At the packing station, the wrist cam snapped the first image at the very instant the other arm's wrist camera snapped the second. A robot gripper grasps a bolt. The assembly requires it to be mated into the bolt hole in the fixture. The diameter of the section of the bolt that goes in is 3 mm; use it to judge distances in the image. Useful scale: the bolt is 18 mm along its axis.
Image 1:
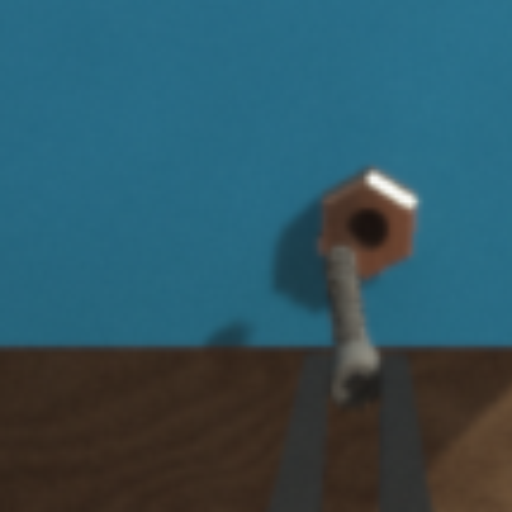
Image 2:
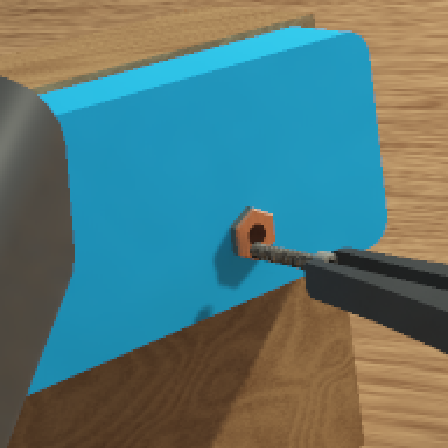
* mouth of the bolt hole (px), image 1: (367,230)
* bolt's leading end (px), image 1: (340,261)
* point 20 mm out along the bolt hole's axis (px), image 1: (363,359)
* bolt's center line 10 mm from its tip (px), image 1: (348,327)
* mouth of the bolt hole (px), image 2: (257,234)
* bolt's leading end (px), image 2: (255,250)
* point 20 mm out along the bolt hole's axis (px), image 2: (330,253)
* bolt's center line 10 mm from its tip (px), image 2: (295,259)
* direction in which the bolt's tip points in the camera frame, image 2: [-0.79, -0.07, 0.61]
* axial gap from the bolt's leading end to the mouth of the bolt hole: 2.1 mm
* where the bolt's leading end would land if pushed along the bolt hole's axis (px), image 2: (247,248)
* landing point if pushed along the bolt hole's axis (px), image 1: (340,249)
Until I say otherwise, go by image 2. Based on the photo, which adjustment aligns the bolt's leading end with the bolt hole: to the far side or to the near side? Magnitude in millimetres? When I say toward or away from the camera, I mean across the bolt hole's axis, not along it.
1.3 mm to the far side
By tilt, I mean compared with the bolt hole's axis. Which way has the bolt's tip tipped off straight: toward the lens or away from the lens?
Toward the lens, by 6.0°.
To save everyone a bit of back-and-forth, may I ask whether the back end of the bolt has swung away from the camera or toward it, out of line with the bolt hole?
Away
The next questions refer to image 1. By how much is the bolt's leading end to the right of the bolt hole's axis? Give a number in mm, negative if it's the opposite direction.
-2.5
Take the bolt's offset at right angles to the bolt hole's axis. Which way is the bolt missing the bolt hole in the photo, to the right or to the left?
It's missing it to the left.
